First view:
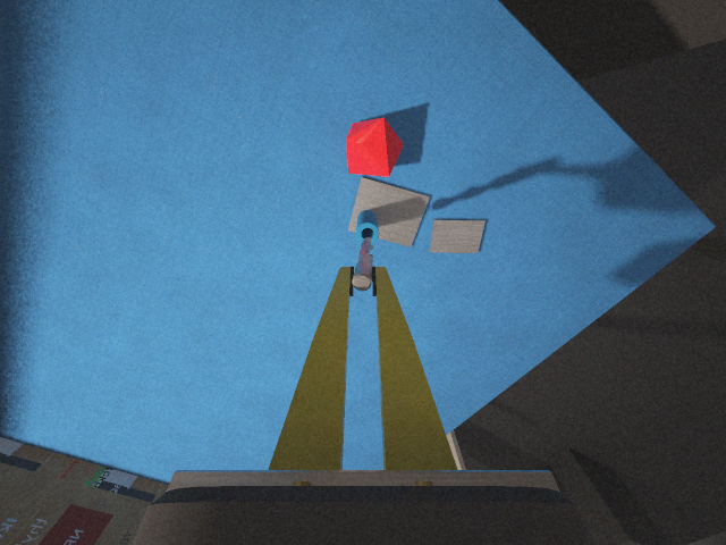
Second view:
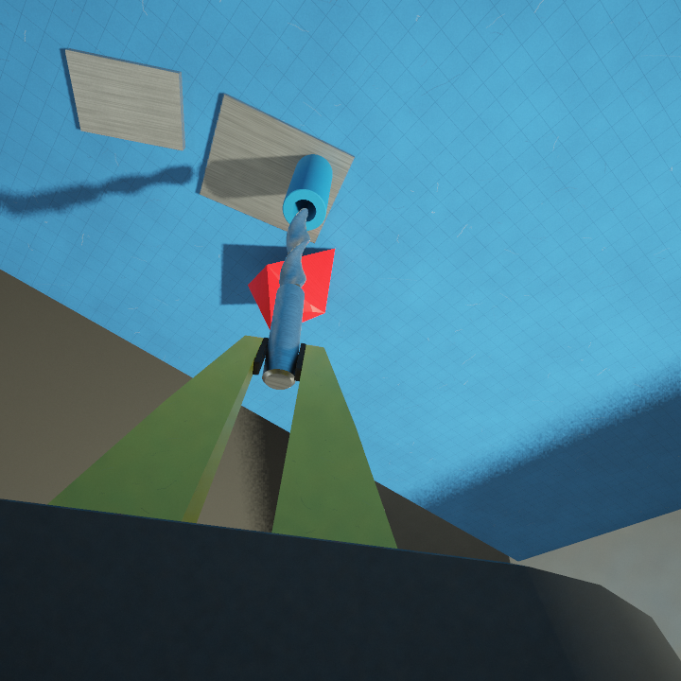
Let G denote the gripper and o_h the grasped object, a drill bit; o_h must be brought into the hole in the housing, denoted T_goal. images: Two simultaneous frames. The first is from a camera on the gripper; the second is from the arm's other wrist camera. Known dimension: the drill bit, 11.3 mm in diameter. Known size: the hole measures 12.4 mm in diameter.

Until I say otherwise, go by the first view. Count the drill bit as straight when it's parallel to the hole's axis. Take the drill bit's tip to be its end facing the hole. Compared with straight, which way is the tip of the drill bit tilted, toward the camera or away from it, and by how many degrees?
Away from the camera, 7°

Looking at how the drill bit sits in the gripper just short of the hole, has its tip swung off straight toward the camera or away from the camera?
Its tip has swung 7° away from the camera.

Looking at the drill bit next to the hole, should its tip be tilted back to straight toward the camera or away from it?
Its tip should be tilted back toward the camera.

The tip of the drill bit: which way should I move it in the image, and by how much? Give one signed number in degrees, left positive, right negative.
3°

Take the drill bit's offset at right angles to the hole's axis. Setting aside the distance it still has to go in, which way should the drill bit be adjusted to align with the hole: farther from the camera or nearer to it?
Nearer

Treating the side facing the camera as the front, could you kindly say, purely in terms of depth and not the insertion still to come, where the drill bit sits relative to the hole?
Behind it

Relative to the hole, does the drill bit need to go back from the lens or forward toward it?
Forward toward the lens, 3.5 mm.
